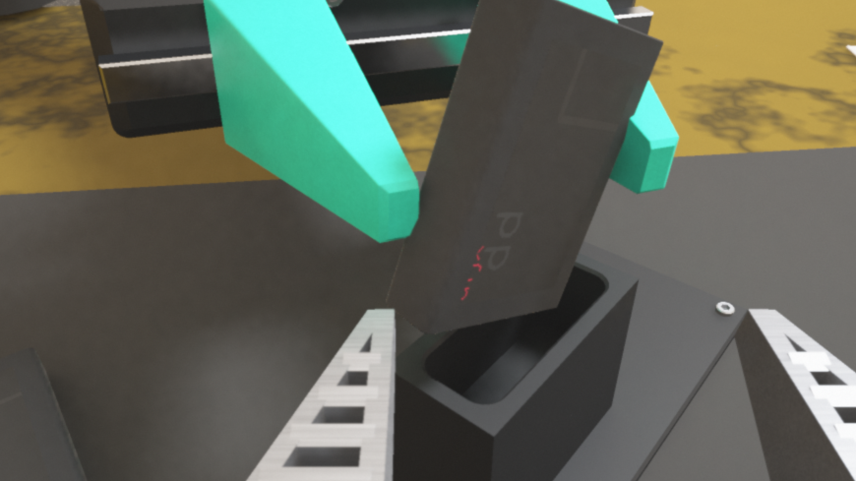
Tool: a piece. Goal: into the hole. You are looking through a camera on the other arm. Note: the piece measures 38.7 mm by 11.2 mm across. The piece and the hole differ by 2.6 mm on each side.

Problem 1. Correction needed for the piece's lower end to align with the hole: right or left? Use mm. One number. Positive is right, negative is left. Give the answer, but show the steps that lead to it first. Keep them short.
Bottom at (478, 305), hole at (521, 319)
Gap along the axis ≈ 7.9 mm
Pushed straight in, it lands at (477, 336)
Its miss has a component of 42.8 px left
Scale that way ≈ 5.28 px/mm
Offset = 42.8 / 5.28 = 8.1 mm
Answer: 8.1
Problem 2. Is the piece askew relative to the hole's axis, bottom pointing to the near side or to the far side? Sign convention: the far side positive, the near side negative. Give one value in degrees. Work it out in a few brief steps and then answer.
If it were straight, the piece would be seen about 49° from end-on
It's seen about 67° from end-on
Its tail end leans 67 - 49 = 18° to the far side, so its bottom points to the near side
Answer: -18
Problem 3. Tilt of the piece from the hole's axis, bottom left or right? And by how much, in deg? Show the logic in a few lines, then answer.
Bottom at (478, 305)
50 mm back along its center line: (577, 29)
If it were straight, that would be at (488, 33)
The difference has a component of 91.1 px right
At about 6.81 px/mm, that's 91.1 / 6.81 = 13.4 mm
Its tail end leans asin(13.4 / 50) = 16° that way, so its bottom points left
Answer: left, 16°
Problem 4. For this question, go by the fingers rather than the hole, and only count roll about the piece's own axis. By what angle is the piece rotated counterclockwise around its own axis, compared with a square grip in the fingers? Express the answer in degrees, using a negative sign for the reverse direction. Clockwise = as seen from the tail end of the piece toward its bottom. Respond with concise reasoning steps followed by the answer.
Across its bottom, its midline runs from (456, 290) to (500, 320)
Square in the fingers, that would run from (465, 290) to (491, 320)
So it's rolled about 23° counterclockwise
Answer: 23
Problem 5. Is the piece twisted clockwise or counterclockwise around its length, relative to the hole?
clockwise
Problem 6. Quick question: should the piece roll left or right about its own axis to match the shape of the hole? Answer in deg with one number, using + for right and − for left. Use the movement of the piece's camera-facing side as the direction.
7
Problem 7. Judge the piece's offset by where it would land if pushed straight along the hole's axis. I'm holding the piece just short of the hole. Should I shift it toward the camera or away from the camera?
I should shift it away from the camera.
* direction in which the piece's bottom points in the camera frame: [-0.29, 0.90, 0.32]
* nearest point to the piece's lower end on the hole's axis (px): (523, 288)
